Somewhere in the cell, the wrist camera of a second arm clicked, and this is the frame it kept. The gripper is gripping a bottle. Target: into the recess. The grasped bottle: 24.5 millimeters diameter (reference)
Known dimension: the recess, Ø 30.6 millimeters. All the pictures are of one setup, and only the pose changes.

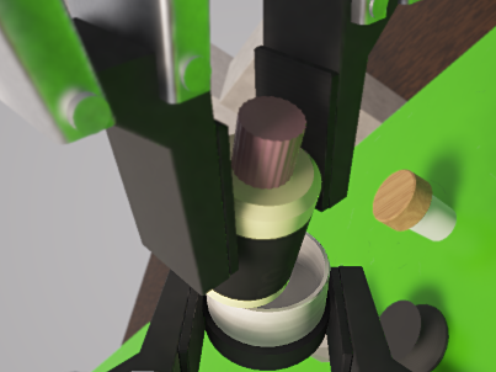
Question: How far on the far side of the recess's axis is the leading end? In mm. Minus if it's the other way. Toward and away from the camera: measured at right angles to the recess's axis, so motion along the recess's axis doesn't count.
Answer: -5.0
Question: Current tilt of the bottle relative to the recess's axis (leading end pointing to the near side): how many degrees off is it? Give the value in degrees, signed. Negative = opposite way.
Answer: -9
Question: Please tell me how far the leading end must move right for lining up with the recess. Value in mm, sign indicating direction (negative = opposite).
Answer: 6.6
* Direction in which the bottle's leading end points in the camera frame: [-0.14, 0.63, 0.76]

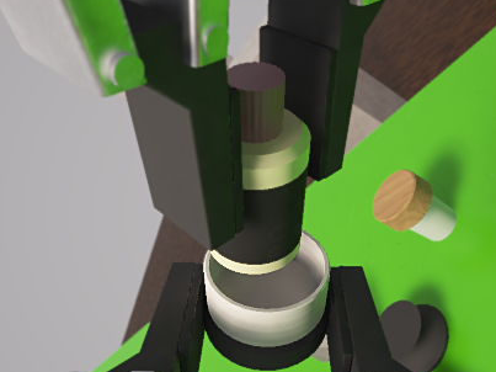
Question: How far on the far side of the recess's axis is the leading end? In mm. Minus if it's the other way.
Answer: 4.4
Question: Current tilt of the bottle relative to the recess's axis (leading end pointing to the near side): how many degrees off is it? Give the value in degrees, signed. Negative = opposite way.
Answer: -2
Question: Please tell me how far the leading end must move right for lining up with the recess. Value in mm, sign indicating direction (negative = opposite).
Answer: 3.4
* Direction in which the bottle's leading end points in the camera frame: [0.00, 0.73, 0.68]

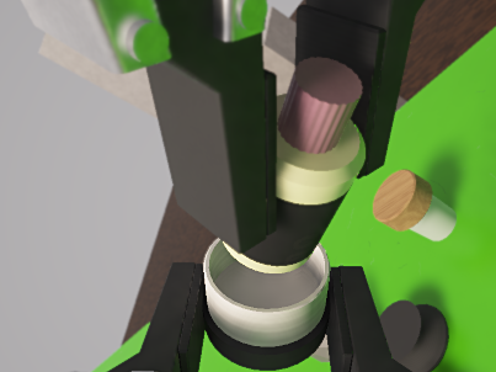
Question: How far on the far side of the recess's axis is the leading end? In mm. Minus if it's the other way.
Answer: 0.0
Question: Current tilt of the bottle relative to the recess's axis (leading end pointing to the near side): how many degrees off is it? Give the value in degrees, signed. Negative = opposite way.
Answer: -13
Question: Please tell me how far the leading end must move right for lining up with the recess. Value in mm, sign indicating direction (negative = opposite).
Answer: 0.2
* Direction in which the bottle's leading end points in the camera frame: [-0.20, 0.58, 0.79]

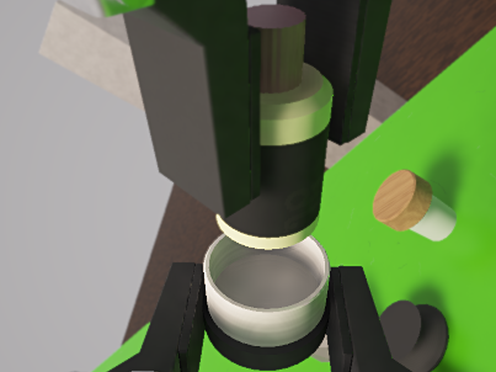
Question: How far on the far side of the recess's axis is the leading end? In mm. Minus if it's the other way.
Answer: 0.0
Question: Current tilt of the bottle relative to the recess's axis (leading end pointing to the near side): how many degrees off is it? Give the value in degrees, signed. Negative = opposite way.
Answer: 0
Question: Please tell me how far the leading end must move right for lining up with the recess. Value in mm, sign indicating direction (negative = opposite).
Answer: 0.0
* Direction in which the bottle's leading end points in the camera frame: [0.00, 0.75, 0.66]

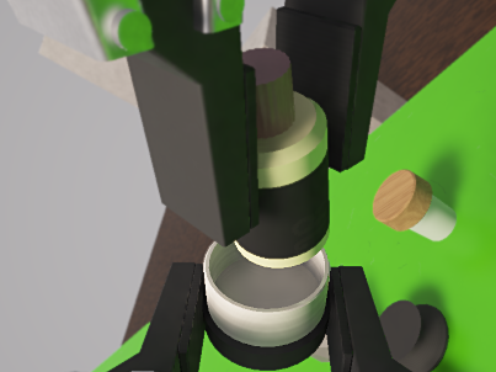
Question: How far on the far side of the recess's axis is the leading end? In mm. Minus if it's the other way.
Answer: 2.5
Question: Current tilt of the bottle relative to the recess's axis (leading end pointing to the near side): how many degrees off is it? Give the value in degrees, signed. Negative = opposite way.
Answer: -8
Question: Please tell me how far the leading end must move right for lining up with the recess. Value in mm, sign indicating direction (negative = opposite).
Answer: -3.6
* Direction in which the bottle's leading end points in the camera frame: [0.13, 0.65, 0.74]

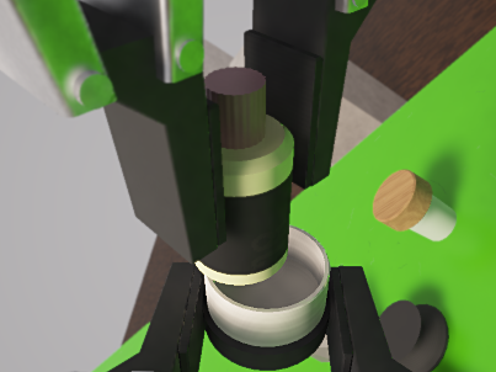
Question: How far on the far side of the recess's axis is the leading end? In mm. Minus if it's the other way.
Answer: 0.5
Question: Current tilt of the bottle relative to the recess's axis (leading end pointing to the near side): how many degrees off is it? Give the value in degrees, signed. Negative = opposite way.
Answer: 0
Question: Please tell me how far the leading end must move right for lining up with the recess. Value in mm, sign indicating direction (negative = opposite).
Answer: 6.9
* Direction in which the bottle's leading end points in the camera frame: [0.00, 0.75, 0.66]

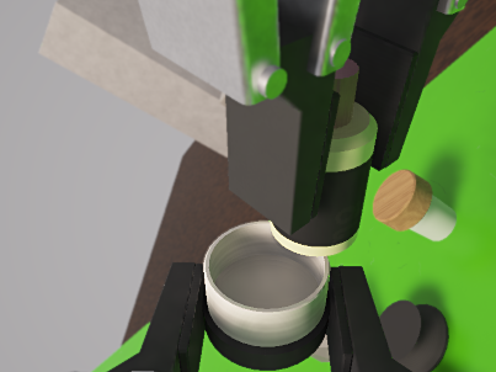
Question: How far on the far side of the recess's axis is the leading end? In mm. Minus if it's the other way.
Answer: 13.5
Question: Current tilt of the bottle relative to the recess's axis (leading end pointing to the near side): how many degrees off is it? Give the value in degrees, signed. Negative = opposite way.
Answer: 0
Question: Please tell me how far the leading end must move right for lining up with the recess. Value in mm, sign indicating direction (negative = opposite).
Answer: -12.1
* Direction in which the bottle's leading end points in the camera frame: [0.00, 0.75, 0.66]

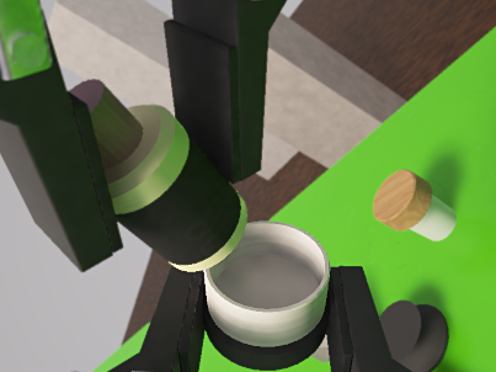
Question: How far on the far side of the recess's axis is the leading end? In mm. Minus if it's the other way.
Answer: 4.3
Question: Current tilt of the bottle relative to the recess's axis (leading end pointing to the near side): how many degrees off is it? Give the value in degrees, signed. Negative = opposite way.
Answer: -13
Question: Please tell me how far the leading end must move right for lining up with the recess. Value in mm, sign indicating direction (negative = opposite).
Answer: 15.0
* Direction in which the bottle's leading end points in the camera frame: [0.43, 0.52, 0.74]
